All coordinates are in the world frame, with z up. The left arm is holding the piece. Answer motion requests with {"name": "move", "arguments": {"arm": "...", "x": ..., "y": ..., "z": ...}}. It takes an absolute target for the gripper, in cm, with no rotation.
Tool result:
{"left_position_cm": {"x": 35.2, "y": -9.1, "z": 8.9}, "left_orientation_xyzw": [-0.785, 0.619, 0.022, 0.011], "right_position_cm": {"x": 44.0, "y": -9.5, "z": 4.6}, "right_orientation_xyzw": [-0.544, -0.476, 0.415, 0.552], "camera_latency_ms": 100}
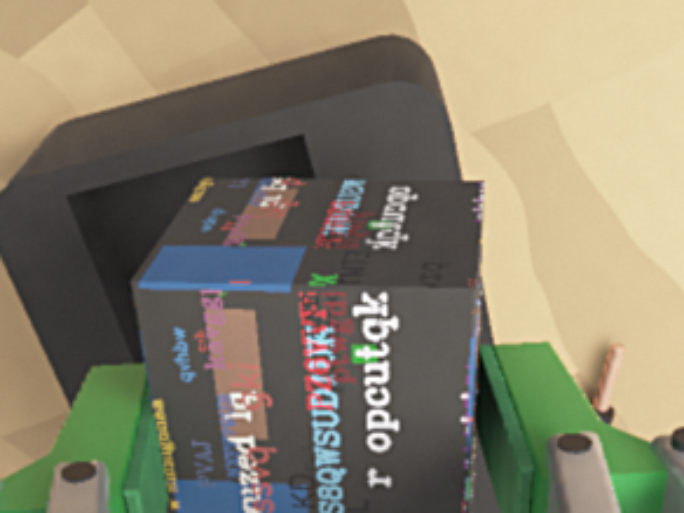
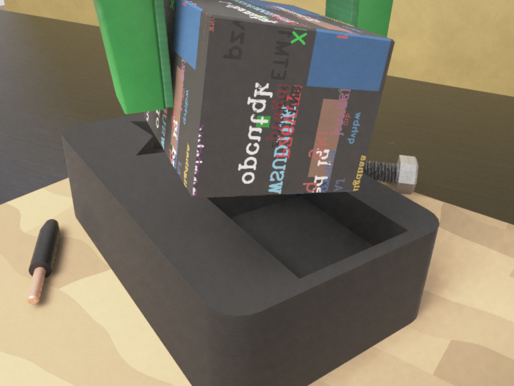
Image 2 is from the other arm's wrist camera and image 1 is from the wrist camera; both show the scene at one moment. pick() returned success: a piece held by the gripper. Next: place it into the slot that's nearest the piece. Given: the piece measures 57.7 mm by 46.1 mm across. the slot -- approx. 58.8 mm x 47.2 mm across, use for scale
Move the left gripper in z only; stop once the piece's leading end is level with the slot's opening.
{"name": "move", "arguments": {"arm": "left", "x": 35.2, "y": -9.1, "z": 6.1}}
